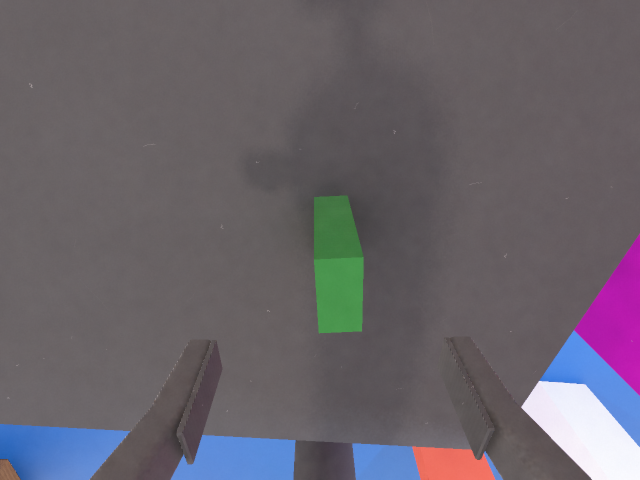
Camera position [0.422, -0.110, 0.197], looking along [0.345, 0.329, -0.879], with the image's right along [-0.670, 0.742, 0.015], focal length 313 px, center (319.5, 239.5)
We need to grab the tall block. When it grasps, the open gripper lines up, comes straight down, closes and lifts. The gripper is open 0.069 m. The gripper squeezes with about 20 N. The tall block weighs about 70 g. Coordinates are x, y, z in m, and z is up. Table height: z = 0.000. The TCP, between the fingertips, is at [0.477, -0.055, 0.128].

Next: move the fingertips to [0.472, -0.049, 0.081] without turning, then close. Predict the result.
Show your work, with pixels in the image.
Open fingertips: [264, 270] and [420, 268]
Their height above the table: 0.081 m
Way in: clear.
Between the pads: nothing. They close 0.003 m short of it.
Answer: The fingers miss it, and close on air.

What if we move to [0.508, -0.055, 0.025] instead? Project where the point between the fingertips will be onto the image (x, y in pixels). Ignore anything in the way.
[290, 250]

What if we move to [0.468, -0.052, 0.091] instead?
[346, 272]

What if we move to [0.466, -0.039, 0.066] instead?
[363, 256]

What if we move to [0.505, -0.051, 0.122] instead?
[285, 385]

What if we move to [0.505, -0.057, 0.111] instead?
[275, 354]

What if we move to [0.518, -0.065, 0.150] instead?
[209, 473]

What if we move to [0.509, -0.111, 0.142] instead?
[81, 361]

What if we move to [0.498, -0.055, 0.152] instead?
[281, 467]
